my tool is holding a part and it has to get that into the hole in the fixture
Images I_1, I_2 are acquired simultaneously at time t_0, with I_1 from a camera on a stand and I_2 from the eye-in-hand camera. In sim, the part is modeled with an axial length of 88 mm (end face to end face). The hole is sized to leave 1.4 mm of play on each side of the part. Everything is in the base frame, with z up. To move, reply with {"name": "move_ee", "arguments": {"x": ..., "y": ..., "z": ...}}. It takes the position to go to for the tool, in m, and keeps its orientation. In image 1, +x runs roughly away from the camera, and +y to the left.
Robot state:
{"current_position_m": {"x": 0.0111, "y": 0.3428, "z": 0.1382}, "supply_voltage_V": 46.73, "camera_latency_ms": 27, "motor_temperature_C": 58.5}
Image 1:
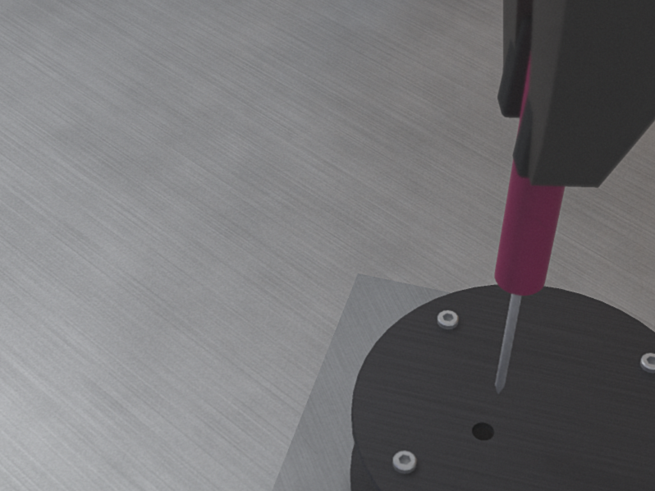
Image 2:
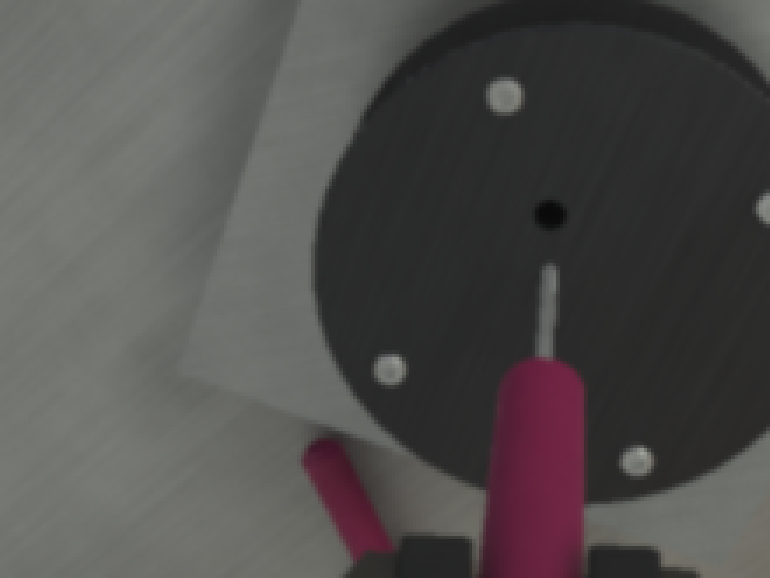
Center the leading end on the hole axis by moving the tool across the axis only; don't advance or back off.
{"name": "move_ee", "arguments": {"x": 0.0104, "y": 0.3447, "z": 0.1382}}
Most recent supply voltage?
46.73 V
